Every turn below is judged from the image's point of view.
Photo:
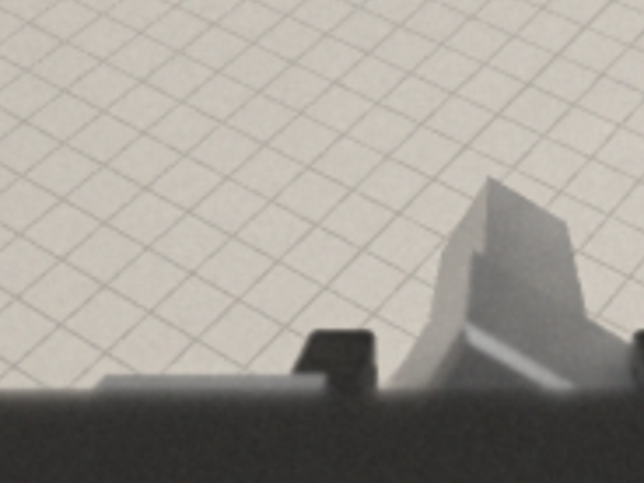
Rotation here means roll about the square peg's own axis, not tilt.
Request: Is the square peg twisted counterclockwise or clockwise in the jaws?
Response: clockwise

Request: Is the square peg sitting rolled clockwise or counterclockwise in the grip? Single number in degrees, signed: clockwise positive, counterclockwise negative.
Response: +31
